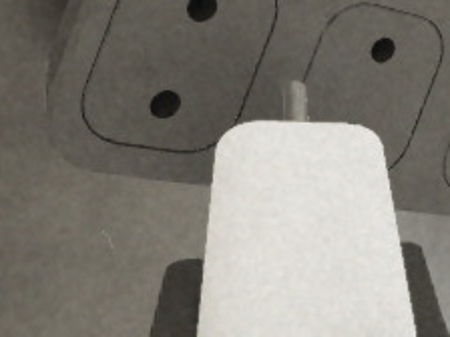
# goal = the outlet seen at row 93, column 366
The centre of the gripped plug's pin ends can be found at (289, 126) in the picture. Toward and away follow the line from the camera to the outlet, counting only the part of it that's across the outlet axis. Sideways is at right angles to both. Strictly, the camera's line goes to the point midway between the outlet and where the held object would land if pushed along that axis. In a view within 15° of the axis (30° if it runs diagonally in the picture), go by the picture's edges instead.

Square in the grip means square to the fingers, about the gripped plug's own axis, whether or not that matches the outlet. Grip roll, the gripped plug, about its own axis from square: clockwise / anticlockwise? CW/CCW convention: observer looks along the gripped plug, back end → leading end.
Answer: Clockwise
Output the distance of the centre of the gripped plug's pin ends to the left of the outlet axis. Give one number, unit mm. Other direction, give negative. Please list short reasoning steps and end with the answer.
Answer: Leading end at (289, 126), outlet at (366, 93)
Gap along the axis ≈ 3.2 mm
Pushed straight in, it lands at (284, 117)
Its miss has a component of 82.0 px to the left
Scale that way ≈ 5.15 px/mm
Offset = 82.0 / 5.15 = 15.9 mm
Final answer: 15.9
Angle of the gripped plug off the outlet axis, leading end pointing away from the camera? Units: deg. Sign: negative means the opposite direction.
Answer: -5
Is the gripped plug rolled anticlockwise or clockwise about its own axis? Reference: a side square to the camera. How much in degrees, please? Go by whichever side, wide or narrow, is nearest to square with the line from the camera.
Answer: 7° clockwise
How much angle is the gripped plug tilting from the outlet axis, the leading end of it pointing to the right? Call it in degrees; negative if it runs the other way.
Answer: 20
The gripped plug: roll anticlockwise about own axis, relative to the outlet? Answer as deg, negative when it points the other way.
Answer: 18
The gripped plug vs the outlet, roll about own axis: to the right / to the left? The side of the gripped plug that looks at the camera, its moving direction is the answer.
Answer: Left
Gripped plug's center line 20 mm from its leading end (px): (291, 223)
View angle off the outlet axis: 38°
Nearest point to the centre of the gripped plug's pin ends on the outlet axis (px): (372, 101)
